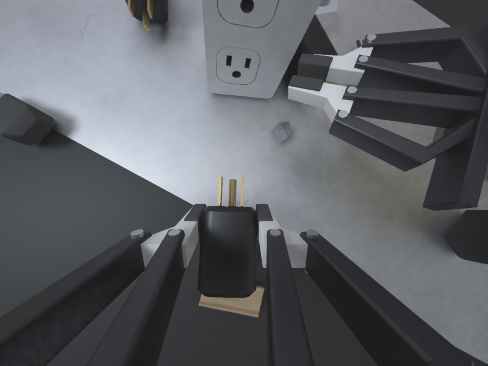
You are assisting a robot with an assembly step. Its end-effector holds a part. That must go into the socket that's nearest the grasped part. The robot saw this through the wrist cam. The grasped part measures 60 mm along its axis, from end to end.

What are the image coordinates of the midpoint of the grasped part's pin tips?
[232, 178]
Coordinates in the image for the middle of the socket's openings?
[237, 68]
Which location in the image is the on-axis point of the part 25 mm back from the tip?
[231, 219]
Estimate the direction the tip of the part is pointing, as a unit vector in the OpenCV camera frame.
[0.02, -0.99, 0.16]
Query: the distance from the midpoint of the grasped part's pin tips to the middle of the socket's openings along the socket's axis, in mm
78.8
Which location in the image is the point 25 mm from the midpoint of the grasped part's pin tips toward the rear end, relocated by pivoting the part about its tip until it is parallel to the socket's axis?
[231, 219]
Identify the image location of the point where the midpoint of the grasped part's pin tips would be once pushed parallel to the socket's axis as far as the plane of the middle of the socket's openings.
[233, 64]
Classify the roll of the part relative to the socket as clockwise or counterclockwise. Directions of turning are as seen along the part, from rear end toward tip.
counterclockwise
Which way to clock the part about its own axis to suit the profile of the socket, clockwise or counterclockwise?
clockwise
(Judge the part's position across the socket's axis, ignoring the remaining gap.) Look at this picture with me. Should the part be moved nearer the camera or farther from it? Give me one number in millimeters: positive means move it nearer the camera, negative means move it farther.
-3.1 mm
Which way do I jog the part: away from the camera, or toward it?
away
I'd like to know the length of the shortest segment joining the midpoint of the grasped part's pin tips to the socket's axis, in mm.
4.1
